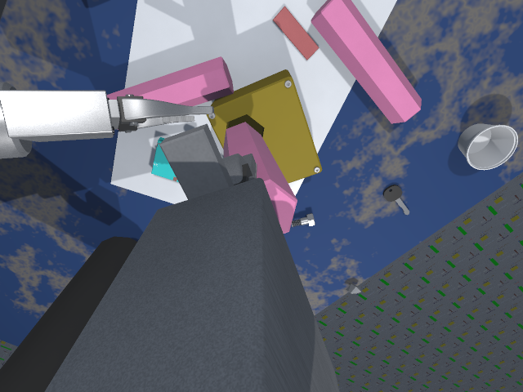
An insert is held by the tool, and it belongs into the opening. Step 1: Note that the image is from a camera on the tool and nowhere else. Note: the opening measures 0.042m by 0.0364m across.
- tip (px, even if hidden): (241, 141)
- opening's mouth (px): (244, 135)
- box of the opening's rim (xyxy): [225, 115, 263, 154]
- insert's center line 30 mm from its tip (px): (244, 151)
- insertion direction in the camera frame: [0.01, -0.50, 0.86]
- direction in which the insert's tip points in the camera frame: [-0.14, -0.43, 0.89]
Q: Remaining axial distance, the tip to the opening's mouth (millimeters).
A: Can't tell exactly at this size: roughly 10 to 41 mm. A closer look would settle it.
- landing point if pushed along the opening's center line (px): (243, 132)
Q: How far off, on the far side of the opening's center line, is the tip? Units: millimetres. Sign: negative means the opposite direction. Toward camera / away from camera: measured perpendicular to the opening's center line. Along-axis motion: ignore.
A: -2.4
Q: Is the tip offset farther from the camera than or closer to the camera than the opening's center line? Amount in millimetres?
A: closer, 2.4 mm
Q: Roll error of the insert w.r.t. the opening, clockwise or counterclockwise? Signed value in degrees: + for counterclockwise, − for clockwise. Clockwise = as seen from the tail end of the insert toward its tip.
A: -3
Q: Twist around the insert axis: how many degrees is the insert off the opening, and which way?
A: 3°, clockwise
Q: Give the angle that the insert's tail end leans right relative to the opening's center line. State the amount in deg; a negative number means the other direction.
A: 7
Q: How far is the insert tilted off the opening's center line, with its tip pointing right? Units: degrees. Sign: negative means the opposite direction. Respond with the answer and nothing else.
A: -7
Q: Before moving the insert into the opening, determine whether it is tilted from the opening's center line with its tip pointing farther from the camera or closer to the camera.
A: farther
